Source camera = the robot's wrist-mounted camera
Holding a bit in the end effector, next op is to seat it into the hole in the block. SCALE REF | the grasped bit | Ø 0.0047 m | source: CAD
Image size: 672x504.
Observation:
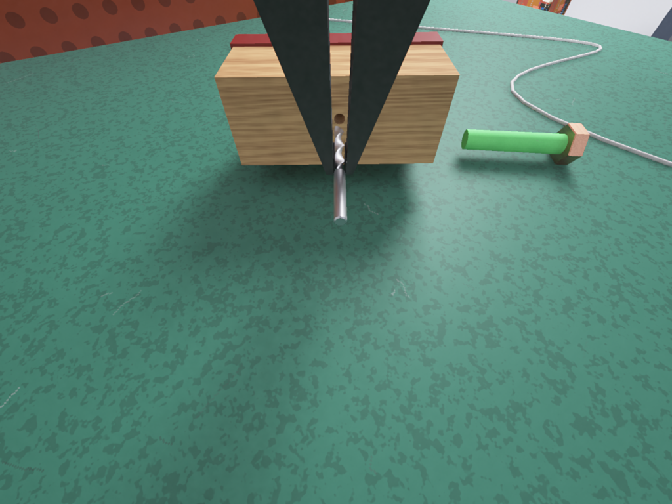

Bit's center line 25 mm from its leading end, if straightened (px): (339, 159)
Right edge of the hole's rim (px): (344, 118)
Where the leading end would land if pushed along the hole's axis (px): (338, 118)
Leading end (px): (338, 129)
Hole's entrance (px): (339, 118)
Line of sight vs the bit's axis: 29°
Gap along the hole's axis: 9.6 mm
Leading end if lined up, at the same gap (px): (339, 129)
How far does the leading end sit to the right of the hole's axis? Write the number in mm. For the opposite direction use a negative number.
-0.4
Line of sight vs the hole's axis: 27°
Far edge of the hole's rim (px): (339, 124)
